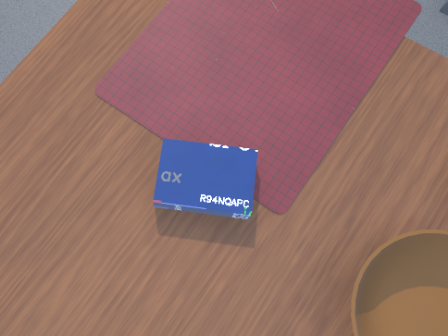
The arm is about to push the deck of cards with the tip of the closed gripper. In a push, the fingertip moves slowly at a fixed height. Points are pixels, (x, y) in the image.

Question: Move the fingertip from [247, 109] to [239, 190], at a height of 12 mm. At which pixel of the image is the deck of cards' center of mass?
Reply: [205, 178]

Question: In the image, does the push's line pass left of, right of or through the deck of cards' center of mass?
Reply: Right of it

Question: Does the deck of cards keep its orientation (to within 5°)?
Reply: No.
